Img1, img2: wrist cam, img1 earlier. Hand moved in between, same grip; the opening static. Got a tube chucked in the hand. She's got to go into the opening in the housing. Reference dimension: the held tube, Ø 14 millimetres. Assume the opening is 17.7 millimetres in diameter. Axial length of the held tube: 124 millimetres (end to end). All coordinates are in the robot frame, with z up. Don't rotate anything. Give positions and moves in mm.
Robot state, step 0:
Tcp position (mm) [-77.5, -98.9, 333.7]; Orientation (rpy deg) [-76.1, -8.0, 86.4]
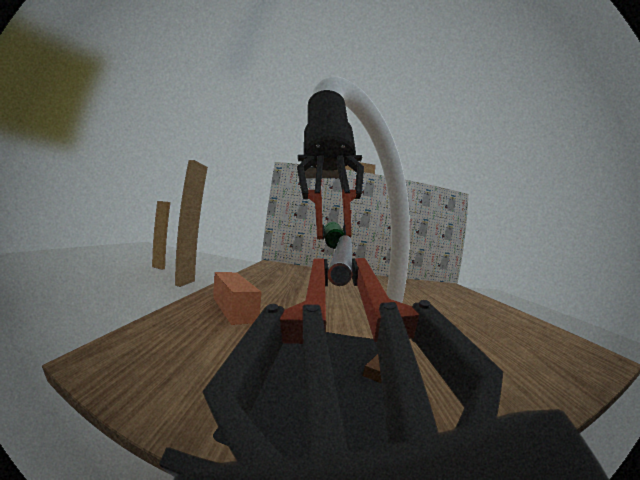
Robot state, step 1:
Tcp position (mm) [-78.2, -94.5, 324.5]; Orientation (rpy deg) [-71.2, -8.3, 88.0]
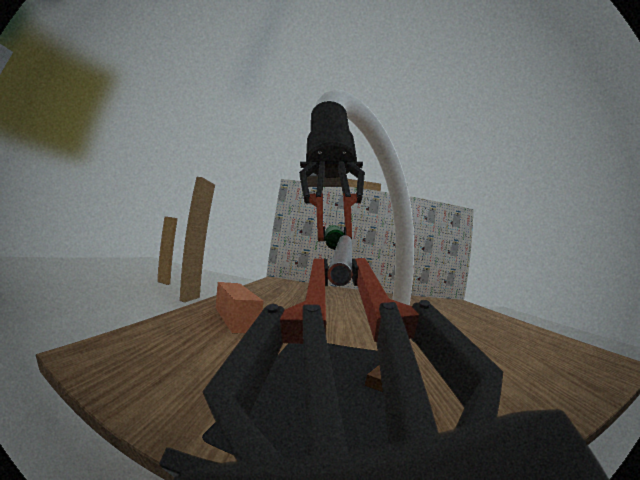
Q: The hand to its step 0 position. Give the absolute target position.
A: [-77.5, -98.9, 333.7]

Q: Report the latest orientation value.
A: [-71.2, -8.3, 88.0]
